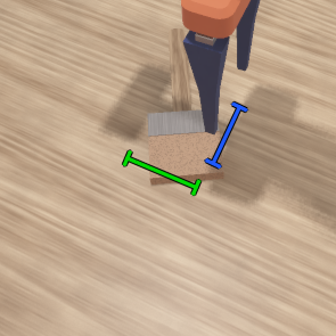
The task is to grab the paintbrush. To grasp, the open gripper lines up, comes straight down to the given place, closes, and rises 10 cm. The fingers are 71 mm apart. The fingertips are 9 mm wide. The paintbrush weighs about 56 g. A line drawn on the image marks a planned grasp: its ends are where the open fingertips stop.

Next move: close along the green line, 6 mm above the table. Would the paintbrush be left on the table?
Yes
